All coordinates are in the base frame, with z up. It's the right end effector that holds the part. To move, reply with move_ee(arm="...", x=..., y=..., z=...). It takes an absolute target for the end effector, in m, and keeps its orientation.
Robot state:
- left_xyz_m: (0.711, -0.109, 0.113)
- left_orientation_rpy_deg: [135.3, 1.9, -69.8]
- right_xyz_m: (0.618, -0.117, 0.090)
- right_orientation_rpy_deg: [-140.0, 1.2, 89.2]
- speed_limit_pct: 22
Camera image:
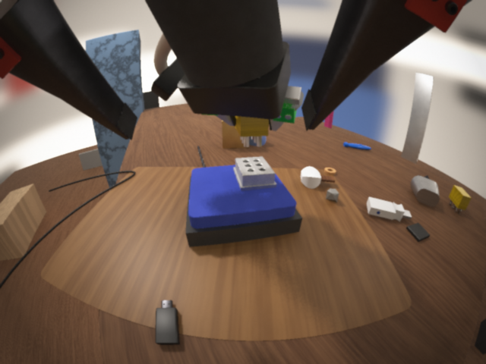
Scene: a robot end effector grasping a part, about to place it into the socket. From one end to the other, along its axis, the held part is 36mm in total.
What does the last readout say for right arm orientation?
[-140.0, 1.2, 89.2]

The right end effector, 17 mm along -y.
move_ee(arm="right", x=0.618, y=-0.134, z=0.090)
